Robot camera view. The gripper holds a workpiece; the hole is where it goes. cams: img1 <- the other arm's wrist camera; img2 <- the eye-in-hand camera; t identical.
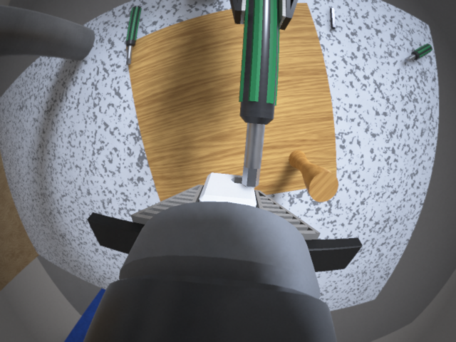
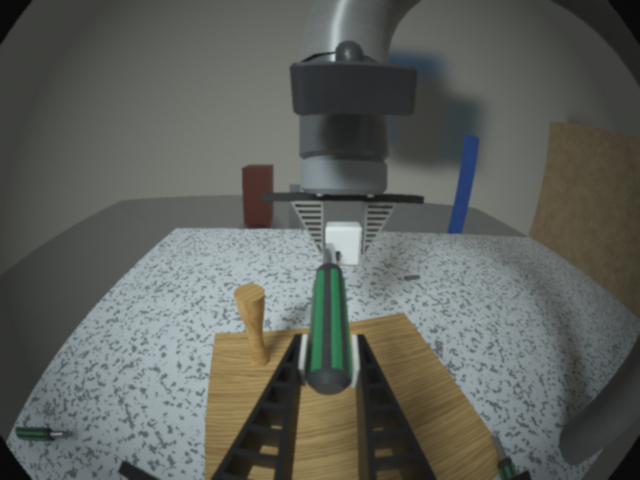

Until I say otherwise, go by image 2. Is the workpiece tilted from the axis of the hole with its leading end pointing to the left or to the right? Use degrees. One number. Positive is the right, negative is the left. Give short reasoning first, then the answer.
Leading end at [329, 247]
50 mm back along its center line: [329, 289]
If it were straight, that would be at [327, 281]
The difference has a component of 1.4 px to the right
At about 1.81 px/mm, that's 1.4 / 1.81 = 0.8 mm
Its rear end leans asin(0.8 / 50) = 1° that way, so its leading end points to the left
Final answer: -1
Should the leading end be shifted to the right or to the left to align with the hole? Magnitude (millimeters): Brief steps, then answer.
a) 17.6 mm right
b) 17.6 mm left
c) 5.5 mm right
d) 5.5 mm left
Leading end at [329, 247], hole at [336, 256]
Gap along the axis ≈ 1.3 mm
Pushed straight in, it lands at [329, 246]
Its miss has a component of 7.3 px to the left
Scale that way ≈ 1.33 px/mm
Offset = 7.3 / 1.33 = 5.5 mm
Final answer: c
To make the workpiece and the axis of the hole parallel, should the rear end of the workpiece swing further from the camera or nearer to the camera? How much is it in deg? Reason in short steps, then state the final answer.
Leading end at [329, 247]
50 mm back along its center line: [329, 289]
If it were straight, that would be at [327, 281]
The difference has a component of 8.8 px further from the camera
At about 1.54 px/mm, that's 8.8 / 1.54 = 5.7 mm
Its rear end leans asin(5.7 / 50) = 7° that way, so its leading end points nearer to the camera
Final answer: Nearer, 7°
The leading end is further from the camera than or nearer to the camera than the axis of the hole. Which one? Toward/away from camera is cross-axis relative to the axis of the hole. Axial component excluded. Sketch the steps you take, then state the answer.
Image 2: leading end at [329, 247], hole at [336, 256]
Image 1: leading end at [250, 185], hole at [239, 180]
Let g be the gap along the axis, d the offset away from image 2's camera, and s the offset to the right in image 2
s ≈ -5.5 mm
In image 2 it looks -6.9 mm out along the axis: 0.41 g + 0.91 d + 0.03 s = -6.9
In image 1 it looks -1.9 mm out along the axis: 0.91 g + 0.41 d - 0.03 s = -1.9
Solving: g = 1.3 mm, d = -8.0 mm
Final answer: Nearer
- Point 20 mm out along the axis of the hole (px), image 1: [242, 145]
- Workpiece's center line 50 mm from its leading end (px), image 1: [258, 87]
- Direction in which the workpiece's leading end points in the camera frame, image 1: [-0.07, 0.96, 0.26]
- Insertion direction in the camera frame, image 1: [-0.08, 0.93, 0.37]
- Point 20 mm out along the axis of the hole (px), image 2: [336, 268]
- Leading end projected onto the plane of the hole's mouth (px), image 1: [249, 187]
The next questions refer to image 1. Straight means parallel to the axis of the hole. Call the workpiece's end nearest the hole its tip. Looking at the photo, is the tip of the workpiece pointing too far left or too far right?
It's pointing too far right.
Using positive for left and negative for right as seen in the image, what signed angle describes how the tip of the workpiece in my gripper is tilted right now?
-2°
